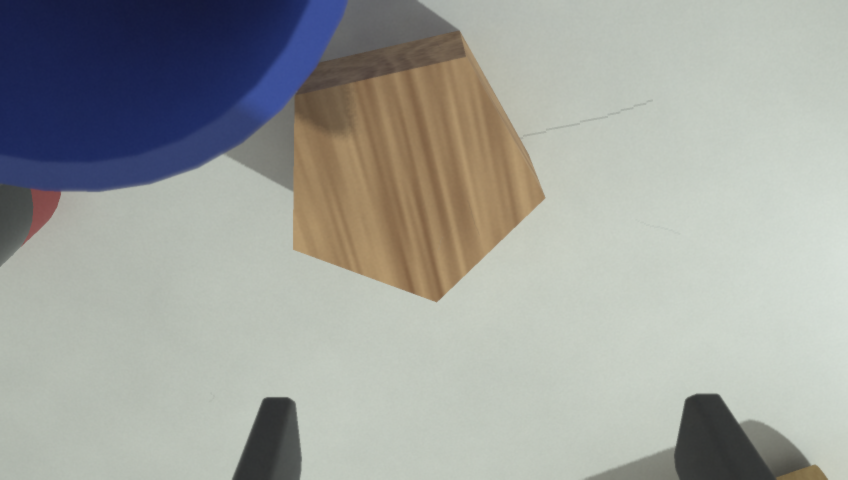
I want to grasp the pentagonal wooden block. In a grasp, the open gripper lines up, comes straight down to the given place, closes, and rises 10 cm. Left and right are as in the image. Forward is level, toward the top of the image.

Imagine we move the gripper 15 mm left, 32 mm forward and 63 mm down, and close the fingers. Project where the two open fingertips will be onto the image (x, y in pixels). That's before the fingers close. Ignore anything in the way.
(260, 116) and (539, 114)

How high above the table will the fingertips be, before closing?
15 mm

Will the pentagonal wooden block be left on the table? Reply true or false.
false

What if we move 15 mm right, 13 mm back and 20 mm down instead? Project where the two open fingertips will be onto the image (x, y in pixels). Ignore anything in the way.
(396, 412) and (710, 410)

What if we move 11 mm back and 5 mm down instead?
(308, 459) and (659, 456)
